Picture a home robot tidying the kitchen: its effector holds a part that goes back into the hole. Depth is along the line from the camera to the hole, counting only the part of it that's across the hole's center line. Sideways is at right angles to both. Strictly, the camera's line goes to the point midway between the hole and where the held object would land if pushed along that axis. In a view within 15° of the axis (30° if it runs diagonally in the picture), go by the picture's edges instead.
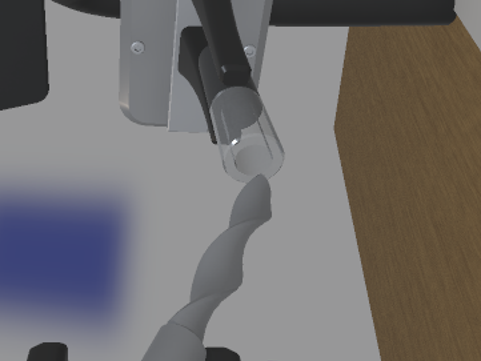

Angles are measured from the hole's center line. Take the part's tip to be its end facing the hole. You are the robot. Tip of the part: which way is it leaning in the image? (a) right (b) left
a
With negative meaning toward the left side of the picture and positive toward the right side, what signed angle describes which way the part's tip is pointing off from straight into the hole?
+24.9°
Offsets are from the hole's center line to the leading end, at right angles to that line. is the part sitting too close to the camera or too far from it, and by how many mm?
too far from the camera, 6 mm
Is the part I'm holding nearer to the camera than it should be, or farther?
It's farther than it should be.
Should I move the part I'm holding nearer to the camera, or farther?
I should move it nearer.
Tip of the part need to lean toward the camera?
Yes
